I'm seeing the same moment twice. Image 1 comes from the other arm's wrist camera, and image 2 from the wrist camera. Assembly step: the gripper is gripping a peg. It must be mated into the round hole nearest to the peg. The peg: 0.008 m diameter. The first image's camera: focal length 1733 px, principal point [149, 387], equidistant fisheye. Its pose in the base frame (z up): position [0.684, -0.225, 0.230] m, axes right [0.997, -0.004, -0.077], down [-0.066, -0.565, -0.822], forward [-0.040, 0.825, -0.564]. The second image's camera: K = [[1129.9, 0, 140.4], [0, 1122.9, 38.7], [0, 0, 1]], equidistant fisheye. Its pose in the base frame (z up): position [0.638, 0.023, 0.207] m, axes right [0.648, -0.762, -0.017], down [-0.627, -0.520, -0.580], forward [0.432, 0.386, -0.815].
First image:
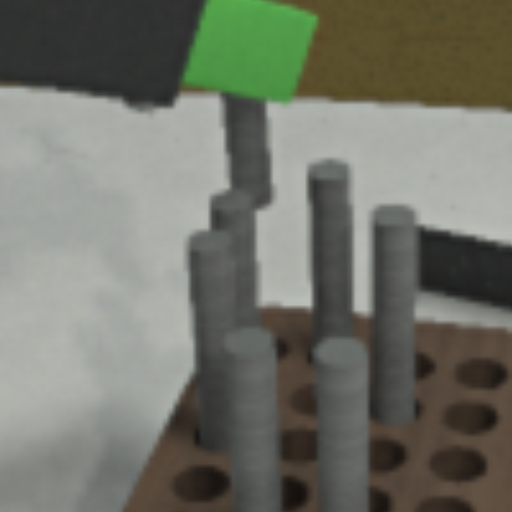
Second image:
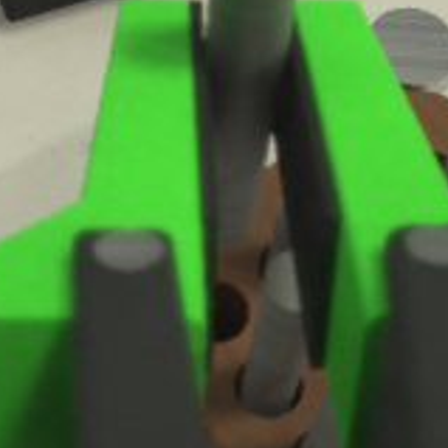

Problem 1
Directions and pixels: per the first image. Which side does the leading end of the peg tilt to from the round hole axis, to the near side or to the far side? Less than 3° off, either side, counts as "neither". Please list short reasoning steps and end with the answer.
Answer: Leading end at [252, 200]
10 mm back along its center line: [248, 153]
If it were straight, that would be at [249, 152]
The difference has a component of 0.8 px to the near side
At about 2.47 px/mm, that's 0.8 / 2.47 = 0.3 mm
Its top leans asin(0.3 / 10) = 2° that way, so its leading end points to the far side
So: neither
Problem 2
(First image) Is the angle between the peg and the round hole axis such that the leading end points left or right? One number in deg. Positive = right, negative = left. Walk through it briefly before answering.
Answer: Leading end at [252, 200]
10 mm back along its center line: [248, 153]
If it were straight, that would be at [249, 152]
The difference has a component of 1.4 px left
At about 5.48 px/mm, that's 1.4 / 5.48 = 0.3 mm
Its top leans asin(0.3 / 10) = 2° that way, so its leading end points right
So: 2
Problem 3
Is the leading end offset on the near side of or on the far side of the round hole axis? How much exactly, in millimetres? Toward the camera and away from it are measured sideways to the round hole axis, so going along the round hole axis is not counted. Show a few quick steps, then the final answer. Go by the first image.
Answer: The first image: leading end at [252, 200], round hole at [261, 350]
The second image: leading end at [223, 218], round hole at [215, 312]
Let g be the gap along the axis, d the offset away from the first image's camera, and s the offset to the right in the first image
s ≈ -0.3 mm
In the first image it looks 27.9 mm out along the axis: 0.84 g + 0.55 d = 27.9
In the second image it looks -0.3 mm across the axis (right is positive): -0.82 d + 0.57 s = -0.3
Solving: g = 33.1 mm, d = 0.2 mm
So: 0.2 mm to the far side
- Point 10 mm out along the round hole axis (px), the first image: [259, 306]
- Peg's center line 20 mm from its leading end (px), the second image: [233, 147]
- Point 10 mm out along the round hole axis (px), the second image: [218, 287]
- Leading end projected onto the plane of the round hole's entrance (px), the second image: [213, 312]
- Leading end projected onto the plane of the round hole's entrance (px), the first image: [259, 349]
